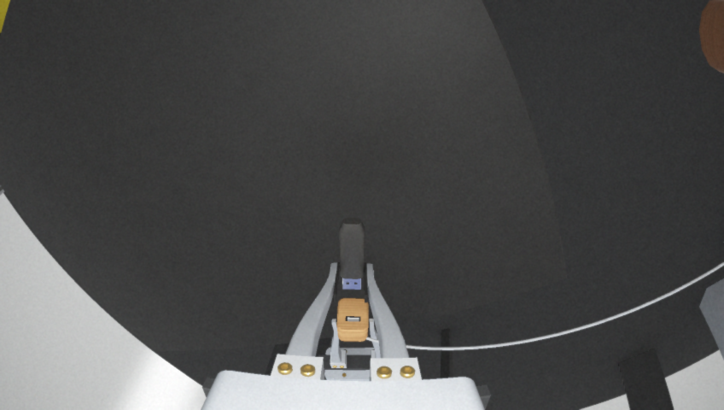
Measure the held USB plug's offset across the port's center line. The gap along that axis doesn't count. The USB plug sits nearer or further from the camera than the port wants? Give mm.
Nearer, 7.8 mm.
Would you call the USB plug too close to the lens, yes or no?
Yes
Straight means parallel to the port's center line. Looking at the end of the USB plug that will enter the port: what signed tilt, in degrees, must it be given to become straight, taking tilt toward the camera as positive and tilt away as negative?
-12°
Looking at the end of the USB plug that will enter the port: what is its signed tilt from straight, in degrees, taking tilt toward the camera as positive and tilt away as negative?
12°
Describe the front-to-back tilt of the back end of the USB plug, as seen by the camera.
Leaning away from the camera
